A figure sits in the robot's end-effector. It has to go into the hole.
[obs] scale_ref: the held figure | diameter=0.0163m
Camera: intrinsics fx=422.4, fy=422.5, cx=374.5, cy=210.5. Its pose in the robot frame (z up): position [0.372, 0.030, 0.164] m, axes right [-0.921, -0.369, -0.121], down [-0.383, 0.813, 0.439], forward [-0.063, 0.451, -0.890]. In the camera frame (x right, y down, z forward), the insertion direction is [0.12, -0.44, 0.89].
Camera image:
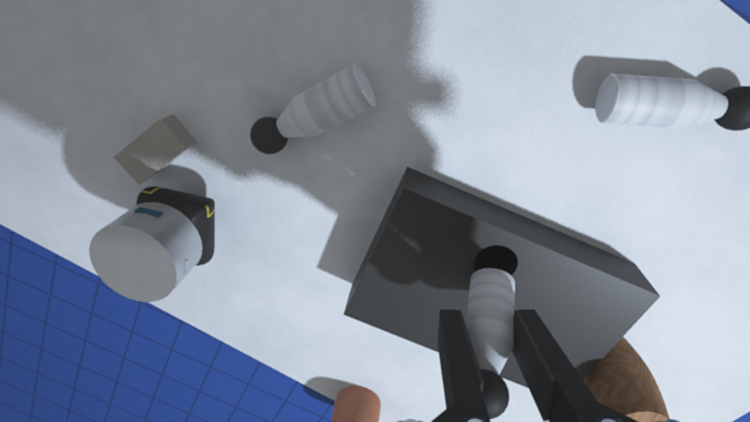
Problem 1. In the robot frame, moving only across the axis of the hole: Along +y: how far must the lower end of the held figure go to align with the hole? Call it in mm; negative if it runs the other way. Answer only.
-6
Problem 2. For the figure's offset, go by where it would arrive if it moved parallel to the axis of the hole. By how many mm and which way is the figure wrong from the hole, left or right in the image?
3 mm left
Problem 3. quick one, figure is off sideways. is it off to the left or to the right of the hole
to the left
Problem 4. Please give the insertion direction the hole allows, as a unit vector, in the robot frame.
[0.00, 0.00, -1.00]
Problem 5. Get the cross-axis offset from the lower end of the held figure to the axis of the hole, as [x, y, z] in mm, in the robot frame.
[1.3, -5.6, 0.0]
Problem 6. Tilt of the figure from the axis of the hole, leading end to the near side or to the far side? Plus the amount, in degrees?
18 deg to the near side
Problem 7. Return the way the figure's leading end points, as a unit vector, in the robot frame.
[0.02, -0.38, -0.92]
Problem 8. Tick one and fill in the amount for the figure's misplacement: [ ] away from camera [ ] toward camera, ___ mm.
Away from camera, 5 mm
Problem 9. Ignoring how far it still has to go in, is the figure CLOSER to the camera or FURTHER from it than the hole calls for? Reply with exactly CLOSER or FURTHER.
FURTHER
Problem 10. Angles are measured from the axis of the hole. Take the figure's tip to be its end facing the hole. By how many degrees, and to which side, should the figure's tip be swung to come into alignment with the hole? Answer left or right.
13 degrees, left
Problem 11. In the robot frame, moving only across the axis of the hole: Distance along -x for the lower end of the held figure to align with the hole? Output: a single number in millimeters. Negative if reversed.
-1
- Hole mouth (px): [495, 263]
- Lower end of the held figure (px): [492, 280]
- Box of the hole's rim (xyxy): [473, 245, 517, 281]
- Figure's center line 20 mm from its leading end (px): [489, 327]
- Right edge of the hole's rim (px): [517, 259]
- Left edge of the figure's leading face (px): [472, 280]
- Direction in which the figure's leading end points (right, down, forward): [0.23, -0.72, 0.65]
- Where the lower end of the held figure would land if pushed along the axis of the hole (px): [491, 275]
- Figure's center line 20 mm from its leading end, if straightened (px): [499, 314]
